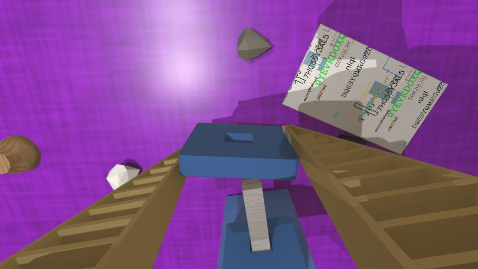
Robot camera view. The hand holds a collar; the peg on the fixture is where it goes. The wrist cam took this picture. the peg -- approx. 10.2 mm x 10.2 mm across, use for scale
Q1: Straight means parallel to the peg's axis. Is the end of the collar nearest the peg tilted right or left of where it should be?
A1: left
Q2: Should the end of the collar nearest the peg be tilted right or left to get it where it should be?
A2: right
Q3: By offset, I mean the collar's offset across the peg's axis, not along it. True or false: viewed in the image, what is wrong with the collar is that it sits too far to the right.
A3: False
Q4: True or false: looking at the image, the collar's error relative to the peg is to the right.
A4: False
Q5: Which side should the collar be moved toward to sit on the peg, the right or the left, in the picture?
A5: right
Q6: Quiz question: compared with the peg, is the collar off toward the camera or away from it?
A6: Toward it
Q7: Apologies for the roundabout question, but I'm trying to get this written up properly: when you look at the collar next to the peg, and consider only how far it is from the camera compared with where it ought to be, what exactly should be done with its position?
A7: Move it farther from the camera
